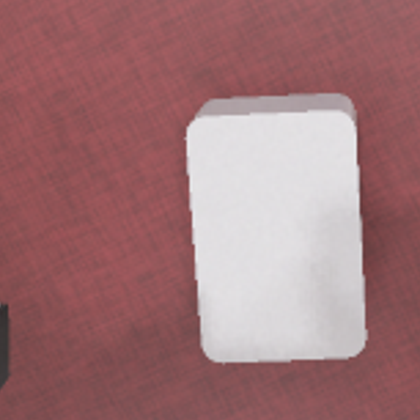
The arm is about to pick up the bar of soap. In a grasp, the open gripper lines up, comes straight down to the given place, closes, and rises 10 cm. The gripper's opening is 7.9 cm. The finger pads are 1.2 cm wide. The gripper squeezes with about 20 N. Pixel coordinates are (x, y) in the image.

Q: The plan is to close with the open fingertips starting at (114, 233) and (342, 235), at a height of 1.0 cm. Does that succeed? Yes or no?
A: No
